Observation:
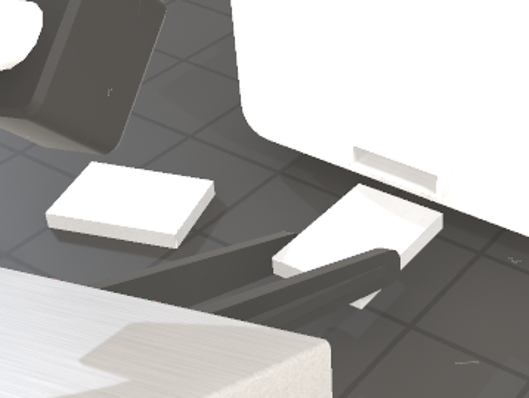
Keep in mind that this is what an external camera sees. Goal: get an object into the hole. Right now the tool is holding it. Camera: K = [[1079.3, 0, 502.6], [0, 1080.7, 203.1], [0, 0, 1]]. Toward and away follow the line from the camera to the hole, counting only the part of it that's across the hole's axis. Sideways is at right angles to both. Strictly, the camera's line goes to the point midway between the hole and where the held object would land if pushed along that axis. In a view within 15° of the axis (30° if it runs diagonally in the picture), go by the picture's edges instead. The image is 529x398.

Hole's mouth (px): (394,169)
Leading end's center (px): (400,205)
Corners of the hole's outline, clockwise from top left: (352,145), (437,175), (436,194), (353,163)
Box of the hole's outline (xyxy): [352, 145, 437, 194]
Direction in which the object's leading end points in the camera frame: [0.47, -0.50, 0.73]
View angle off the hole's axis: 46.3°

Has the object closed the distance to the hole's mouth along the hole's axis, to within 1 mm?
No
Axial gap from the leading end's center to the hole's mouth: 14.5 mm
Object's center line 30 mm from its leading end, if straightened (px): (347,253)
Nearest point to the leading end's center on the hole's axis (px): (370,190)
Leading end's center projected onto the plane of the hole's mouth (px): (423,184)

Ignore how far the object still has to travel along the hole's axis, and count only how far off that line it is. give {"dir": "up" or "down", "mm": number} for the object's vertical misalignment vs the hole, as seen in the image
{"dir": "down", "mm": 10.3}

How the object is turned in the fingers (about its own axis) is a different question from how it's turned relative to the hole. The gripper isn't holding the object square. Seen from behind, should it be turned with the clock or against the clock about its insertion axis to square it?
It should be turned against the clock.

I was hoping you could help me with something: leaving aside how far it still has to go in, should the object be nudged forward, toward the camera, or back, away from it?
back

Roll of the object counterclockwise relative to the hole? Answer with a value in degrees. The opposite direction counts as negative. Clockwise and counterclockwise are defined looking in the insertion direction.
1.0
